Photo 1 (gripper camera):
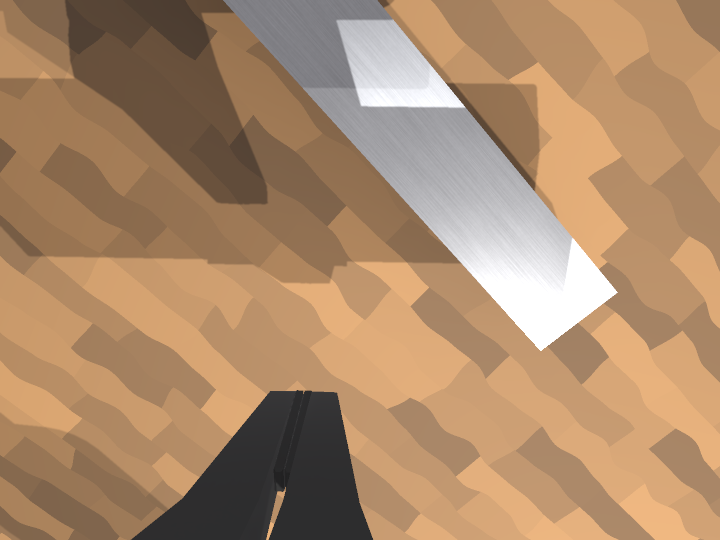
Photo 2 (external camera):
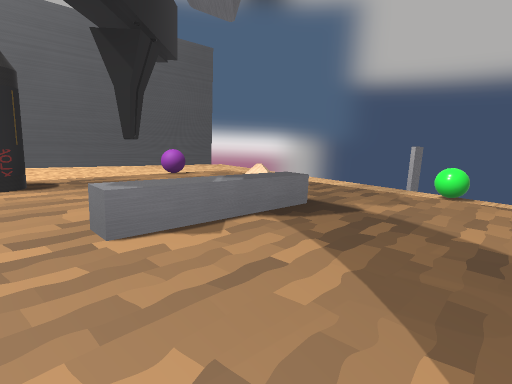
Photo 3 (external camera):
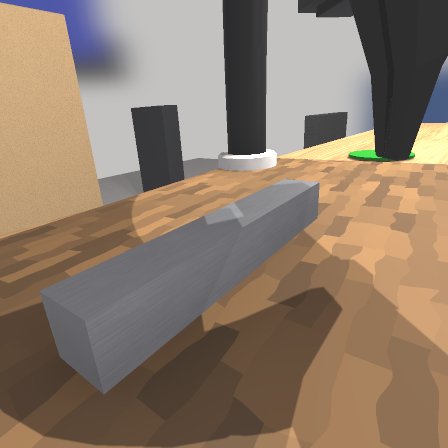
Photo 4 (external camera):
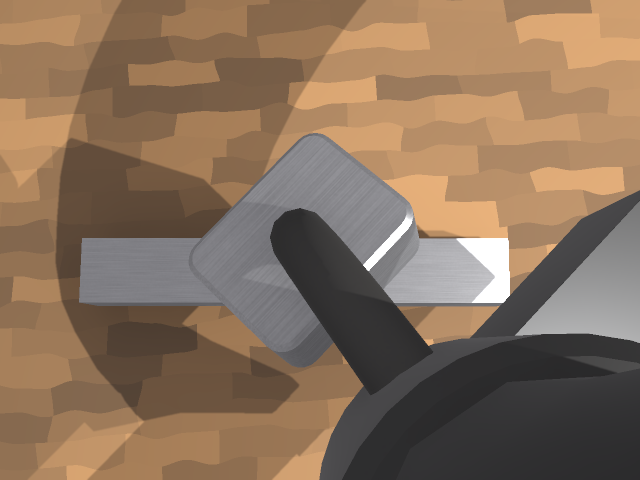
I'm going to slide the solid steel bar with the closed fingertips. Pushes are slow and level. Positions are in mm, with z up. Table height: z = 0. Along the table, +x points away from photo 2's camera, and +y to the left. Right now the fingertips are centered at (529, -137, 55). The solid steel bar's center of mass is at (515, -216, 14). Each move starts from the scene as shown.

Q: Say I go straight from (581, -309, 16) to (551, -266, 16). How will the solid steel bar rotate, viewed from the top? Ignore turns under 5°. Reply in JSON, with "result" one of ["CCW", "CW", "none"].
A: {"result": "none"}

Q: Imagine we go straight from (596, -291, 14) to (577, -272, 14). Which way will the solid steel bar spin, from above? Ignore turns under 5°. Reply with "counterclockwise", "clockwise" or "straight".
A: straight

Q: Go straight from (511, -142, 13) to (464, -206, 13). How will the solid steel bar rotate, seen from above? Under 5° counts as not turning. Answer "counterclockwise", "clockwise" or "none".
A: counterclockwise
